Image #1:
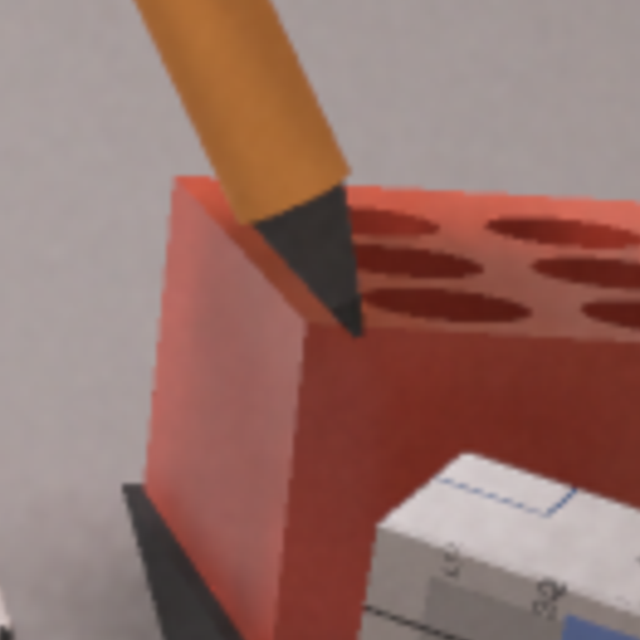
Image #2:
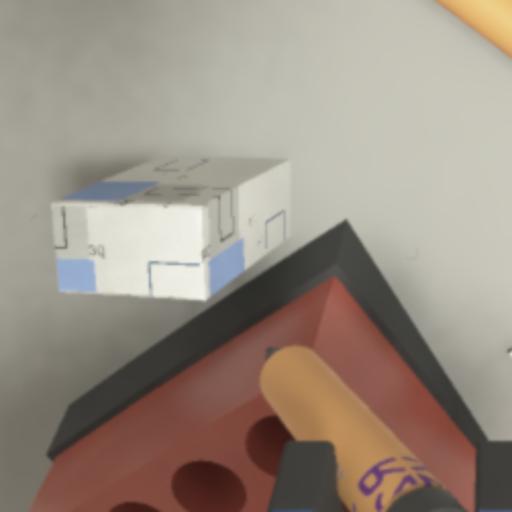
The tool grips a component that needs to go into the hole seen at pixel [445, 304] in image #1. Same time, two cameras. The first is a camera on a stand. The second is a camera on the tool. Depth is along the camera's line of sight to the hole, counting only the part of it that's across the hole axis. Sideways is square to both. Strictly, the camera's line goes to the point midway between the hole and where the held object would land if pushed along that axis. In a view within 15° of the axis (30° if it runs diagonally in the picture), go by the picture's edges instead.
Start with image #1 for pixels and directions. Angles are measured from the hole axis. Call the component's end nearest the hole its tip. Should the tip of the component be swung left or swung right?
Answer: It should be swung left.
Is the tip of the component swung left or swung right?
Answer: It's swung right.
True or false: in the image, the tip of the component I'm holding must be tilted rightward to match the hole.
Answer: False
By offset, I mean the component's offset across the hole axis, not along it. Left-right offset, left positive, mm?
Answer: 8.9 mm
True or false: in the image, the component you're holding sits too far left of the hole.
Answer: True
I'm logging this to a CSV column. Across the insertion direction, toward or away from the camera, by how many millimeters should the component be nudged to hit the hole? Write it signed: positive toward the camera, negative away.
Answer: -25.2
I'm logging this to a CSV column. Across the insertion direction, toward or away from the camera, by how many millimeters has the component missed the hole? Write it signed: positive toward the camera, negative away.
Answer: 25.2
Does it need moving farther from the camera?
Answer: Yes.
